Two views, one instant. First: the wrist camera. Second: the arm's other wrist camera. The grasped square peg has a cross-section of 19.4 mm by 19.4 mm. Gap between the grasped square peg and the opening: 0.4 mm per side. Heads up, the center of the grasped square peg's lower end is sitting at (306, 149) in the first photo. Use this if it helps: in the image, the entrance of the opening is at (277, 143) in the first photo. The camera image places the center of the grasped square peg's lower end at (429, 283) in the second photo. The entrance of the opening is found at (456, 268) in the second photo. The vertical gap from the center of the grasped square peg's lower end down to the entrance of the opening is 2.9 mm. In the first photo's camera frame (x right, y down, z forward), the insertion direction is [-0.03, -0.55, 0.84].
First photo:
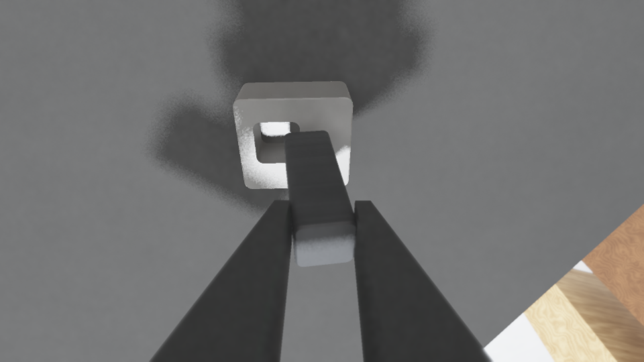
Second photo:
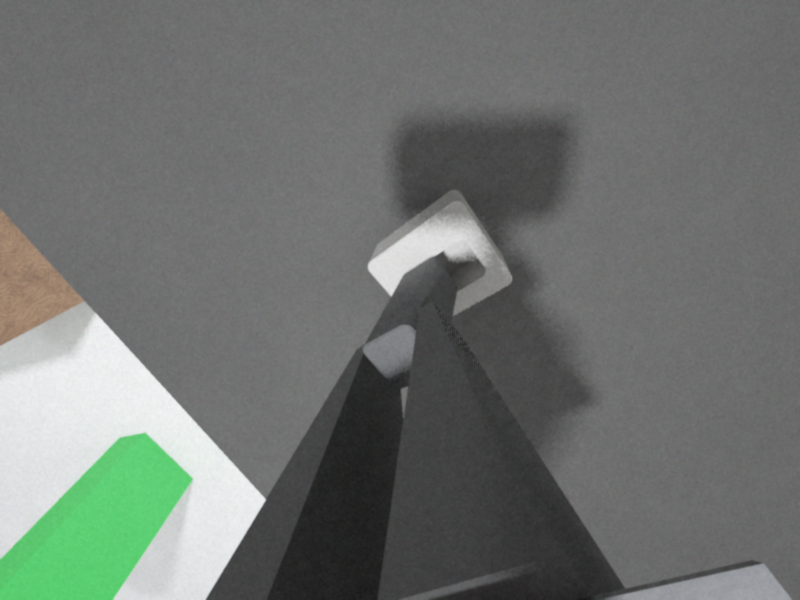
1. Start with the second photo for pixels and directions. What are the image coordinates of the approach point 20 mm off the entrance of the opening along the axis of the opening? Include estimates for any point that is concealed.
(458, 289)

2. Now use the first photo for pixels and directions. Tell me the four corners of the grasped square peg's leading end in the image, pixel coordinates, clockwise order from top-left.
(284, 133), (327, 130), (326, 164), (287, 167)

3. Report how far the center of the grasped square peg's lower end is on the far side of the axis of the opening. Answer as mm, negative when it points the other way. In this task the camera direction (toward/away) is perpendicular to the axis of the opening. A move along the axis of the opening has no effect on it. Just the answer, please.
+1

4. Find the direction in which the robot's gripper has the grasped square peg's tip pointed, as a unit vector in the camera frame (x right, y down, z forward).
[-0.13, -0.62, 0.77]

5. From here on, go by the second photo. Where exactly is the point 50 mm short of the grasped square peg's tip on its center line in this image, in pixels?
(404, 352)

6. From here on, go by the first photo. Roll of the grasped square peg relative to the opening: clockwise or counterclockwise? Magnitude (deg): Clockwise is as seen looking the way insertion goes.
0°

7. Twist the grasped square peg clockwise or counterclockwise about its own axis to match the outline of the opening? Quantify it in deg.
0°

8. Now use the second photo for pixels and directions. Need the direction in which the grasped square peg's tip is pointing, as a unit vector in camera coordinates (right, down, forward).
[0.23, -0.47, 0.85]

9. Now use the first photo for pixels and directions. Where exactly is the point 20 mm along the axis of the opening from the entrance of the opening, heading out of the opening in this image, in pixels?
(274, 167)

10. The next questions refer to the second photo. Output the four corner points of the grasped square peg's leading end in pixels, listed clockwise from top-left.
(401, 276), (434, 256), (458, 289), (425, 307)

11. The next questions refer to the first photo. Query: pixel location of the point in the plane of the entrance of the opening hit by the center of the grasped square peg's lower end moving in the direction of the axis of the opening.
(306, 146)

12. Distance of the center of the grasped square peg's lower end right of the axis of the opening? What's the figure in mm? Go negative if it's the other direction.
+13

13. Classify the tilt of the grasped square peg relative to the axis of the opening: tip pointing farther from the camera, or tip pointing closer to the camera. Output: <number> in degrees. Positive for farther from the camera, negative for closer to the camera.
-5

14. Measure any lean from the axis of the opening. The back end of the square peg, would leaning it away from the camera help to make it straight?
No

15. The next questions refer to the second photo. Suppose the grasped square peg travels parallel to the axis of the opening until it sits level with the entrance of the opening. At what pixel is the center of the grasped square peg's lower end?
(429, 280)

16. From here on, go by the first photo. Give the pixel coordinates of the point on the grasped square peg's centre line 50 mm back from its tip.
(323, 236)
